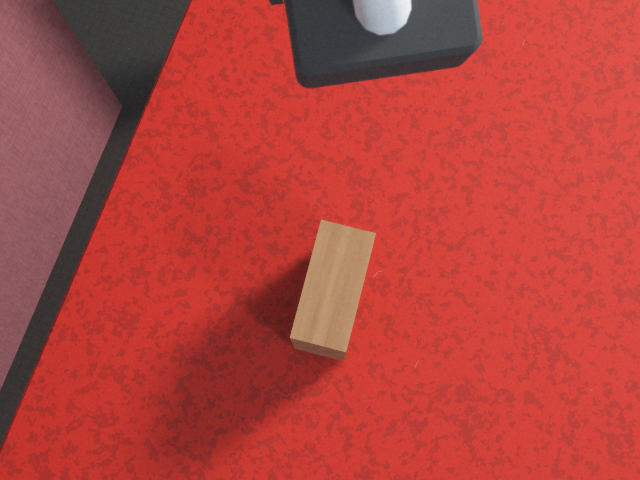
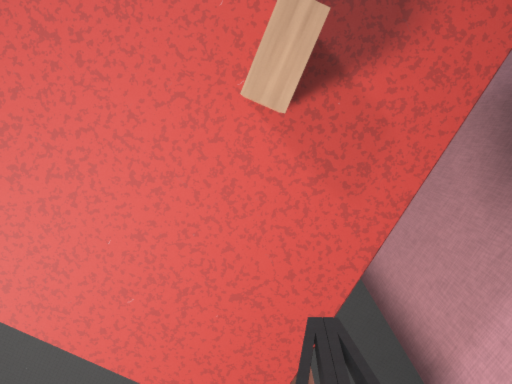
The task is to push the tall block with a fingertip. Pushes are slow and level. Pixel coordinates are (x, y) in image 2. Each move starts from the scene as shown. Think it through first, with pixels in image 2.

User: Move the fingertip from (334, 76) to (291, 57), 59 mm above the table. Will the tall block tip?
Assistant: Center of mass: (280, 59)
The push is 59 mm up, and the edge of the base is 15 mm past the center of mass.
Tipping takes table friction over about 0.3, and most tables have more.
Answer: Yes

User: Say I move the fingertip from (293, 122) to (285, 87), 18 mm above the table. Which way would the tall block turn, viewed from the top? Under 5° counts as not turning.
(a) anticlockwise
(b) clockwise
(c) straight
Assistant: Center of mass: (280, 59)
The line of the push goes through the center of mass.
The fingertip meets that side 52° from head-on, so it slides along it, and the force ends up left of the center of mass.
That turns it clockwise.
Answer: b

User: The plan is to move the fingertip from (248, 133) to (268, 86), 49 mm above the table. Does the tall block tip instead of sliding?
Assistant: Center of mass: (280, 59)
The push is 49 mm up, and the edge of the base is 32 mm past the center of mass.
Tipping takes table friction over about 0.7, and most tables have less.
Answer: No

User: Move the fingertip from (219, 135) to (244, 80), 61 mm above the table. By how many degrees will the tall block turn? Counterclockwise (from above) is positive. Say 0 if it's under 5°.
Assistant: Center of mass: (280, 59)
Looking along the push, its line passes 14 mm left of the center of mass.
Pushing on the left turns it clockwise.
Answer: -6

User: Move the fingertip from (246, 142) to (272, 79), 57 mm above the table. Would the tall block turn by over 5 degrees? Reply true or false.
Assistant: Center of mass: (280, 59)
The line of the push goes through the center of mass.
That leaves almost no lever to turn it.
Answer: false

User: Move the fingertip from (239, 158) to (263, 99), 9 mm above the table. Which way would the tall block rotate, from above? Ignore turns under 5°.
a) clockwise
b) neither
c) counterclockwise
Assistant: Center of mass: (280, 59)
The line of the push goes through the center of mass.
That leaves almost no lever to turn it.
Answer: b
